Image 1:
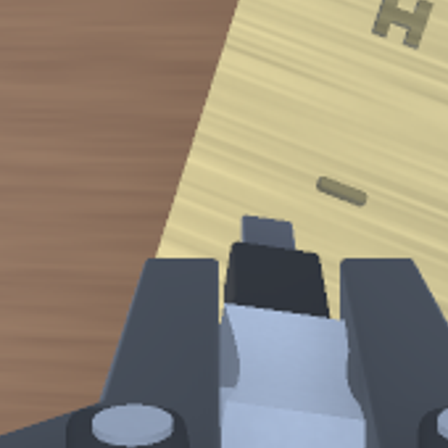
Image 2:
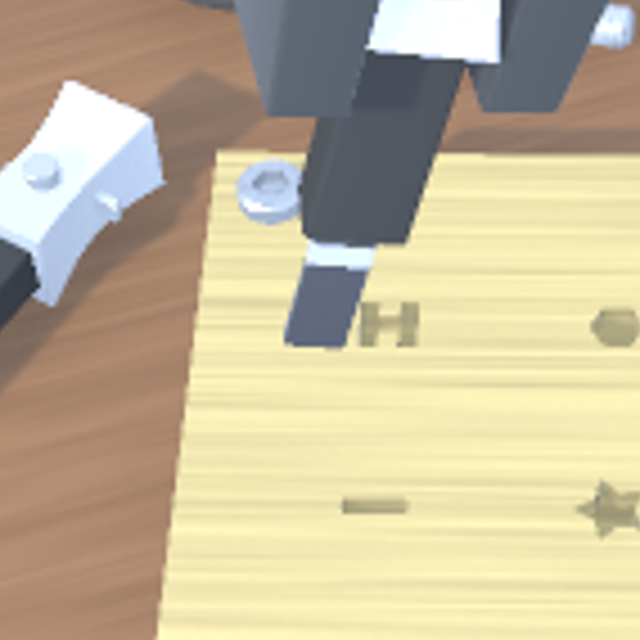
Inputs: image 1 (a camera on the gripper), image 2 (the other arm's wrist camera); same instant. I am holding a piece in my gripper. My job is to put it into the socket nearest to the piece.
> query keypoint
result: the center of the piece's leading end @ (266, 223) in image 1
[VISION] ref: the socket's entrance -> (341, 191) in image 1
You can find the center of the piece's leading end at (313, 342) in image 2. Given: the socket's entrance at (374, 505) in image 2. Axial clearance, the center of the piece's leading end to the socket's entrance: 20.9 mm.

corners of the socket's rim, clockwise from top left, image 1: (319, 174), (368, 193), (363, 208), (314, 189)
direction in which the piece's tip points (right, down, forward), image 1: [0.00, -0.24, 0.97]
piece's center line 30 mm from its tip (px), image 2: (397, 68)
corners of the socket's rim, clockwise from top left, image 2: (341, 496), (408, 497), (406, 514), (340, 513)
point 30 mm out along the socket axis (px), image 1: (274, 261)
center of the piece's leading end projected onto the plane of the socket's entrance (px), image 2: (335, 503)

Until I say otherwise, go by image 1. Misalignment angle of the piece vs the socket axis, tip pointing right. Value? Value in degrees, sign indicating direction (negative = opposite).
-15

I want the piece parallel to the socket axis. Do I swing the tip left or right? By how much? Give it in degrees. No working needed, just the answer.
right, 15°

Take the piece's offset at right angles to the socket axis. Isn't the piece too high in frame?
Yes

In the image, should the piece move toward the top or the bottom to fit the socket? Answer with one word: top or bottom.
bottom
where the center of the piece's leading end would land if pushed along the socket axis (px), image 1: (313, 178)
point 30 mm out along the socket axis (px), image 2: (345, 266)

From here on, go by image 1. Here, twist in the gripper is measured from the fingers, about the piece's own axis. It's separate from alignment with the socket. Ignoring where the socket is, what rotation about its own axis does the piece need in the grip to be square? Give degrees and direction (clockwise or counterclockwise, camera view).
9° counterclockwise
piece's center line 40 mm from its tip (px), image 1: (282, 390)

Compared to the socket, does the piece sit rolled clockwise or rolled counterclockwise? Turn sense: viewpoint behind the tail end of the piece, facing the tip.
counterclockwise

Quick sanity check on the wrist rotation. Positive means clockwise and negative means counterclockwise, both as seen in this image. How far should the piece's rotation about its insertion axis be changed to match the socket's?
9°

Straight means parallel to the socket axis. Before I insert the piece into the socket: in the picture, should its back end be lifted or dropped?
Lifted

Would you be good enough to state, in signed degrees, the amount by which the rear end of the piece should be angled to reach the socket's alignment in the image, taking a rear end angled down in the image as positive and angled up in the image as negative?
-4°

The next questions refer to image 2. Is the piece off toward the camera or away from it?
away

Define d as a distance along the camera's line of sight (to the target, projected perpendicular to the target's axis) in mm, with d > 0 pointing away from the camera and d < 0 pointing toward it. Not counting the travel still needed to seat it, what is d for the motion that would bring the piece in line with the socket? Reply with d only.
-0.8

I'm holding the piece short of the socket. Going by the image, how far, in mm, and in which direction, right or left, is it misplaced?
3.2 mm, left
